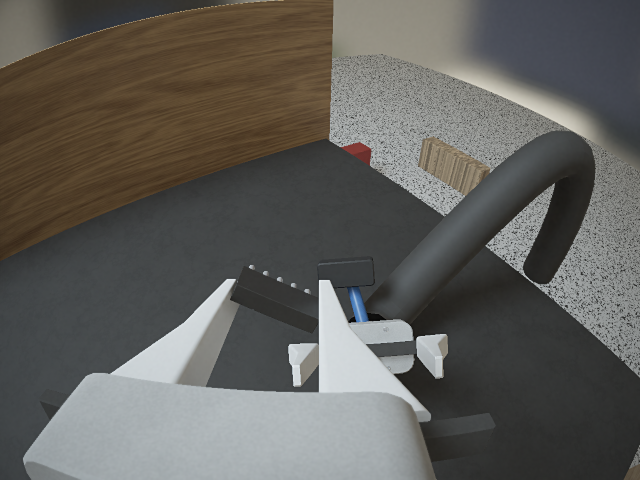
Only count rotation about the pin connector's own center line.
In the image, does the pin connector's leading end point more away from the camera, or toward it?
Away
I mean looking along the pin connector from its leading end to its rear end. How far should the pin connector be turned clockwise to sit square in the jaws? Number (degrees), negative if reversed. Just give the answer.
+27
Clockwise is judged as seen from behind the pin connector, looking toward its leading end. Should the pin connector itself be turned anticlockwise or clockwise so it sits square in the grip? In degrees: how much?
Anticlockwise, 27°
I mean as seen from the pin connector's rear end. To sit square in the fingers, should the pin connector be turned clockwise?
No
